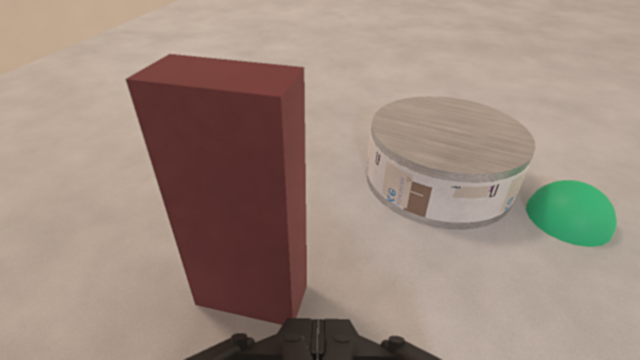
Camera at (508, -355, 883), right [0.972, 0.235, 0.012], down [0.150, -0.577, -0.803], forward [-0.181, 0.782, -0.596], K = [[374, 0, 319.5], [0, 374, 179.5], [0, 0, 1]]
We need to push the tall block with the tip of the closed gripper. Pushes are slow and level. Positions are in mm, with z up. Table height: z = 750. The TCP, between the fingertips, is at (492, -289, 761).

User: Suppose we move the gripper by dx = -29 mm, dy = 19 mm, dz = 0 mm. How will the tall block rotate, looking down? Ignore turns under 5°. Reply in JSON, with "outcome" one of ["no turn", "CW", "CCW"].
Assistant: {"outcome": "CCW"}

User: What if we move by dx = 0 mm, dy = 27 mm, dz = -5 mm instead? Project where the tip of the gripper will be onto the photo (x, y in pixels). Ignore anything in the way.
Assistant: (333, 294)

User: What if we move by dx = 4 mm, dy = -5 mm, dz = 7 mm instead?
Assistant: (327, 356)
